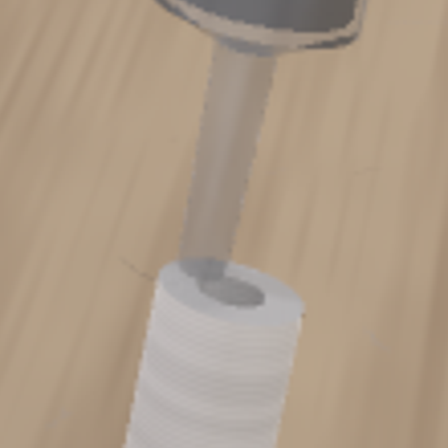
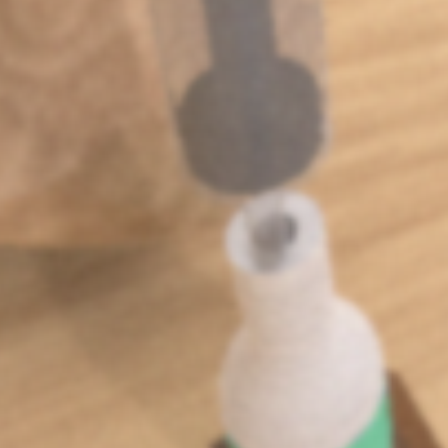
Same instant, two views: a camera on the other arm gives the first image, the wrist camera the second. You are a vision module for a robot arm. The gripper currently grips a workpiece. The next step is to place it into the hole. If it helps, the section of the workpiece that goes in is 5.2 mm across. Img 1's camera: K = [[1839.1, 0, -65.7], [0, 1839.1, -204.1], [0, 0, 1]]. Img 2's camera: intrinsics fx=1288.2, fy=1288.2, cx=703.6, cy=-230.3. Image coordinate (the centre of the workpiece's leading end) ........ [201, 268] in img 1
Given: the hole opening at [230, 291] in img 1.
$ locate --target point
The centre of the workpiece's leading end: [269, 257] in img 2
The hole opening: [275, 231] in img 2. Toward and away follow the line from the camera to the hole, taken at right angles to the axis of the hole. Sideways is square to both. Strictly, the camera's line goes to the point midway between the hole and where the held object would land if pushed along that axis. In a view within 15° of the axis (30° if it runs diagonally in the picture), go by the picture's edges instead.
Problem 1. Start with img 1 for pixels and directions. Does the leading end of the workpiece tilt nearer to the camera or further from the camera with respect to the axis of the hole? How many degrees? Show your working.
If it were straight, the workpiece would be seen about 68° from end-on
It's seen about 65° from end-on
Its rear end leans 68 - 65 = 3° nearer to the camera, so its leading end points further from the camera
Answer: 3° further

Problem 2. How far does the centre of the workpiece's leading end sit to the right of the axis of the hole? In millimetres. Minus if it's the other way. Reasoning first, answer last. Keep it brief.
Leading end at [201, 268], hole at [230, 291]
Gap along the axis ≈ 0.2 mm
Pushed straight in, it lands at [200, 271]
Its miss has a component of 33.4 px to the left
Scale that way ≈ 12.48 px/mm
Offset = 33.4 / 12.48 = 2.7 mm
Answer: -2.7

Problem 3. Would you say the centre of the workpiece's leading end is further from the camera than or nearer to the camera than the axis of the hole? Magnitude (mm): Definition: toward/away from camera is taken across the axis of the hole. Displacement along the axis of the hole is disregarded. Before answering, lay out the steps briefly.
Img 1: leading end at [201, 268], hole at [230, 291]
Img 2: leading end at [269, 257], hole at [275, 231]
Let g be the gap along the axis, d the offset away from img 1's camera, and s the offset to the right in img 1
s ≈ -2.7 mm
In img 1 it looks 1.2 mm out along the axis: 0.92 g + 0.39 d = 1.2
In img 2 it looks -1.2 mm across the axis (right is positive): -0.91 d - 0.41 s = -1.2
Solving: g = 0.2 mm, d = 2.5 mm
Answer: 2.5 mm further

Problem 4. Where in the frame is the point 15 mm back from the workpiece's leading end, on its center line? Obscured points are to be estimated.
[235, 99]

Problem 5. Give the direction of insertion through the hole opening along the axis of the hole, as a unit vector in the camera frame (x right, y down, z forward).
[-0.16, 0.97, 0.17]

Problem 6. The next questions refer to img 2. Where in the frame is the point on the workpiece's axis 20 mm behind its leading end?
[257, 158]

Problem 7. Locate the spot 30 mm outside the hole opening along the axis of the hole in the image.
[247, 84]

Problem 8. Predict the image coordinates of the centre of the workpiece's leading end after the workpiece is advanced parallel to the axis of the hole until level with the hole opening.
[270, 258]
